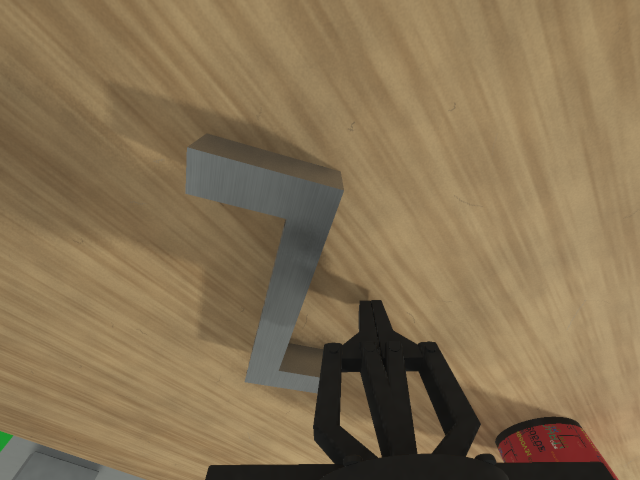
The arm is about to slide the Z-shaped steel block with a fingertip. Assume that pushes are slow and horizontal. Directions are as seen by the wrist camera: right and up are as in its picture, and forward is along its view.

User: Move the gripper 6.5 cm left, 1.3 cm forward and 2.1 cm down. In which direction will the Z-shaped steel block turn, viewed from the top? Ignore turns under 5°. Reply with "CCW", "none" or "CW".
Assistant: CW
